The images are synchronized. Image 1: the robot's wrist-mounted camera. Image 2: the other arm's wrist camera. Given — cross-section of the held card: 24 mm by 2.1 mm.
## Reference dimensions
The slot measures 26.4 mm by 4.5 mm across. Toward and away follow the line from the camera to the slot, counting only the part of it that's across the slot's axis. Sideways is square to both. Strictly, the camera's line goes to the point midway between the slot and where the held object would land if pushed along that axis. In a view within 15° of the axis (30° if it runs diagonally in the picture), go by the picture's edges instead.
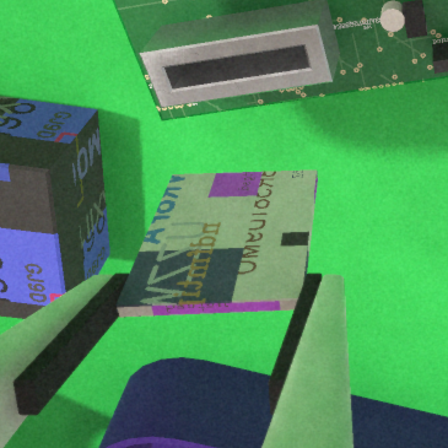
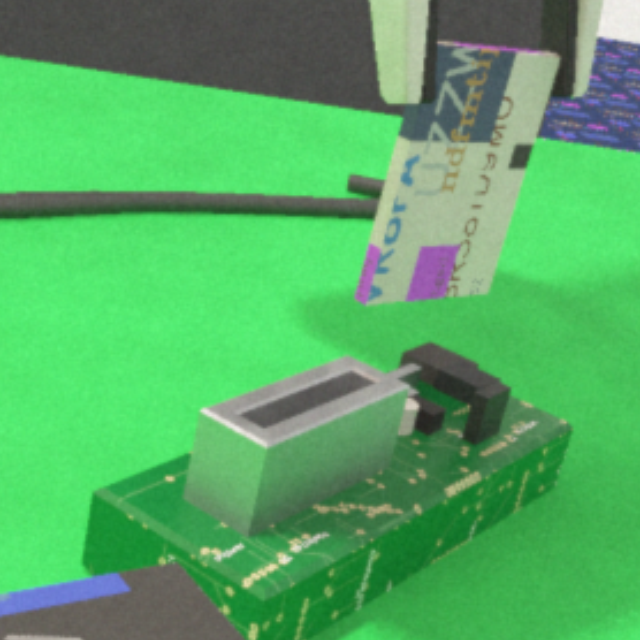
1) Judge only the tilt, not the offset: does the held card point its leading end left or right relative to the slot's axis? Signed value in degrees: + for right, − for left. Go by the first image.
-3

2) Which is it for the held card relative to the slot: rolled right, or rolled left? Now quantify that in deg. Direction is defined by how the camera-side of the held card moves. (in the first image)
right, 10°

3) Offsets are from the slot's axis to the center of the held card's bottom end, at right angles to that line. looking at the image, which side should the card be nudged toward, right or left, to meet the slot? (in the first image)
left

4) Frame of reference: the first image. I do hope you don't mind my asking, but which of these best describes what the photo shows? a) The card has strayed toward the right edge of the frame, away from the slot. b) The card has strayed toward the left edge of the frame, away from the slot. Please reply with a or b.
a

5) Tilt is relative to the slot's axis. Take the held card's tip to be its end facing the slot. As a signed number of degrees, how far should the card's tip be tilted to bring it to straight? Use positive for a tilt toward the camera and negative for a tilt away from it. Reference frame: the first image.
+2°

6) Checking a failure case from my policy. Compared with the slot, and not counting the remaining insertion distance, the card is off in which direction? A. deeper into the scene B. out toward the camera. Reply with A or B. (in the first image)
A

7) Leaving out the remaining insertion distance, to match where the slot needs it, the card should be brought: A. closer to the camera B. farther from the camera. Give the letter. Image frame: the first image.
A
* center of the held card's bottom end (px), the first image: (245, 176)
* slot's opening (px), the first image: (236, 68)
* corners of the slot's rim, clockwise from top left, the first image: (163, 68), (303, 46), (309, 68), (171, 90)
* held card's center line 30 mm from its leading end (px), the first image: (212, 298)
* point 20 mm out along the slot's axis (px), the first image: (208, 122)
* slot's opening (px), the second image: (310, 395)
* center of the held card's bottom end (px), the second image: (423, 297)
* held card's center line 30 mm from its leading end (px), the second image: (490, 64)
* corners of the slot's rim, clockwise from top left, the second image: (237, 412), (352, 367), (377, 380), (263, 426)
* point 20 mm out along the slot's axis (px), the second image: (341, 260)
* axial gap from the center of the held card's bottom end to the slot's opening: 18.9 mm
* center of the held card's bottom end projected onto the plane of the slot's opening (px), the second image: (389, 427)
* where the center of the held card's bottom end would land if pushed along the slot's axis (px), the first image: (266, 121)

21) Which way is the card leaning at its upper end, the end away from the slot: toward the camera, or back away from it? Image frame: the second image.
Back away from it

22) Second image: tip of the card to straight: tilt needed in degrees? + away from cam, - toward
+3°
